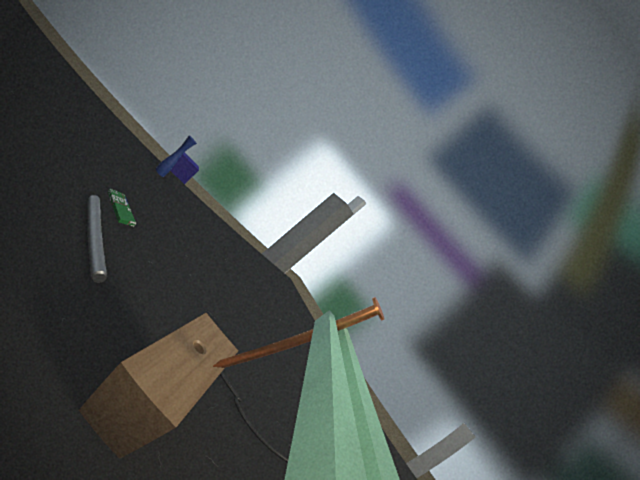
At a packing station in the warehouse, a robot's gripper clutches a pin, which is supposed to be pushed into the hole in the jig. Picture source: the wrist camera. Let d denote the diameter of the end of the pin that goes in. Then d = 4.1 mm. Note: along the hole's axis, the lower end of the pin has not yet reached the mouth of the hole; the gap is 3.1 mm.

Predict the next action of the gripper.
Tilt the pin's back end 15° up in the image and 10° away from the camera, pivoting on its tip. Move the pin 11.1 mm up in the image and 6.0 mm away from the camera. Then push it straight in.
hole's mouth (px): x=199, y=347
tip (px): x=213, y=366
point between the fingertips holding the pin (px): x=331, y=323
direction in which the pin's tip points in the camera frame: [-0.88, 0.43, 0.20]
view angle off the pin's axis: 47°
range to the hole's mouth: 13.8 cm
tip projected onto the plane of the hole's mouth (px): x=209, y=369
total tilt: 18°
